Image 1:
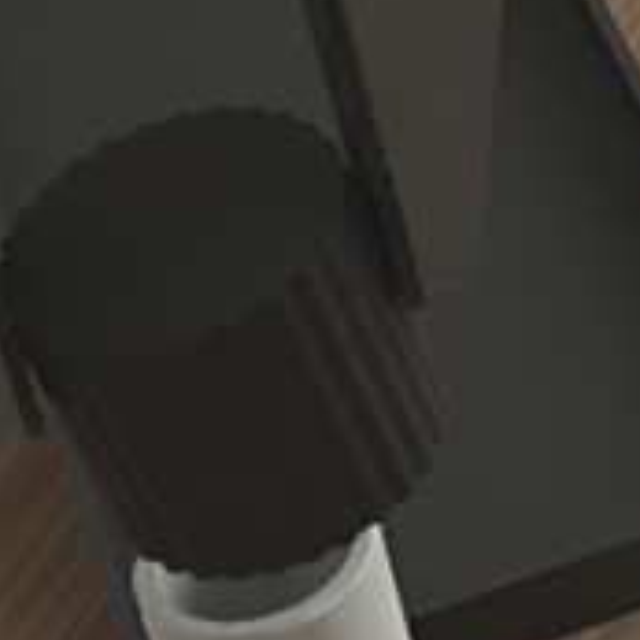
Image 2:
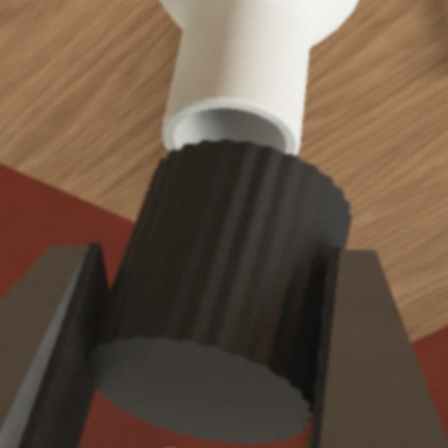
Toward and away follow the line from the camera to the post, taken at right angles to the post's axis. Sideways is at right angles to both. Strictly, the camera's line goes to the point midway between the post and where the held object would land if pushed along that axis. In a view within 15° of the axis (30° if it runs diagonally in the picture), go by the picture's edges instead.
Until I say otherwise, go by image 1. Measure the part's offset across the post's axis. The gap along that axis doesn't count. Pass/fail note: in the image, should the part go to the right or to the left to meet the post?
To the left
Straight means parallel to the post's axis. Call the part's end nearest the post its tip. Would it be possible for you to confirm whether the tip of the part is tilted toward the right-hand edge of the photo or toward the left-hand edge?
It is tilted toward the right-hand edge.
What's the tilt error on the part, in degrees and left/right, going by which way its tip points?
8° right
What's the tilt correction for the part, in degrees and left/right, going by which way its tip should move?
8° left
